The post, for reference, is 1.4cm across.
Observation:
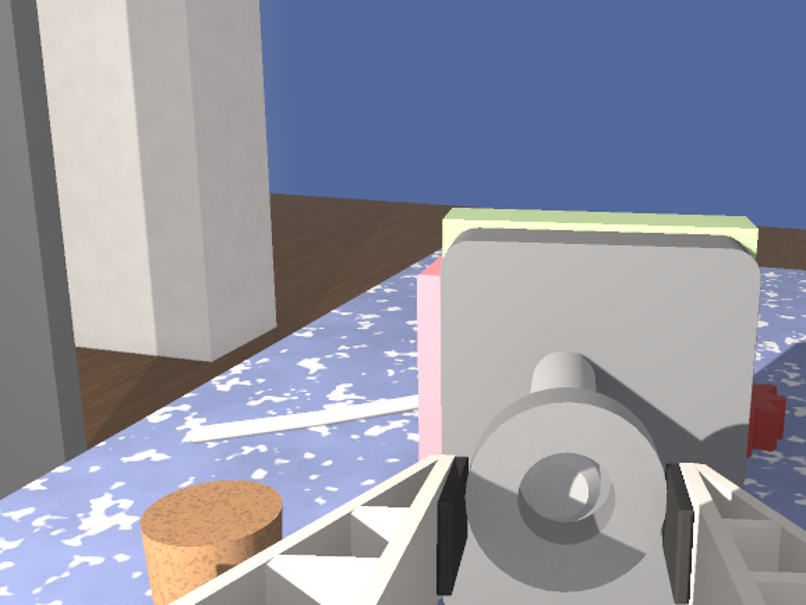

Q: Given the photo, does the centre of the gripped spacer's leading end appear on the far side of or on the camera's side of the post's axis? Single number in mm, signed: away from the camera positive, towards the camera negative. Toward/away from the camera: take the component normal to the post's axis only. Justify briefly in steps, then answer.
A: Leading end at [565, 478], post at [558, 491]
Gap along the axis ≈ 2.7 mm
Pushed straight on, it lands at [565, 470]
Its miss has a component of 21.2 px towards the camera
Scale that way ≈ 5.55 px/mm
Offset = 21.2 / 5.55 = 3.8 mm
=> -3.8
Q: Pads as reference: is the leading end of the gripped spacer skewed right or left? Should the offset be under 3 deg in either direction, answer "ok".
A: ok
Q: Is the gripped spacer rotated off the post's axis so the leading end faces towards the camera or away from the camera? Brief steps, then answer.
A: Leading end at [565, 478]
10 mm back along its center line: [566, 505]
If it were straight, that would be at [564, 509]
The difference has a component of 4.3 px towards the camera
At about 6.04 px/mm, that's 4.3 / 6.04 = 0.7 mm
Its back end leans asin(0.7 / 10) = 4° that way, so its leading end points away from the camera
=> Away
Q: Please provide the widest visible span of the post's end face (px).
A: 60 px
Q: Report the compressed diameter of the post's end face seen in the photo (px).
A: 54 px
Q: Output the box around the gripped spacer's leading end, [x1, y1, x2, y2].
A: [470, 387, 660, 566]
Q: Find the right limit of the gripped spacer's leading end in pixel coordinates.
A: [660, 481]
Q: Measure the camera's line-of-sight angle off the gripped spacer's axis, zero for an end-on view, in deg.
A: 23 deg
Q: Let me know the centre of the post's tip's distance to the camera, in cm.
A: 15.0 cm
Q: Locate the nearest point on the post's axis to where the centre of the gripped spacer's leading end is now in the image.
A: [558, 499]
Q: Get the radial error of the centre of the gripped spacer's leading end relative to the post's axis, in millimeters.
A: 4.0 mm
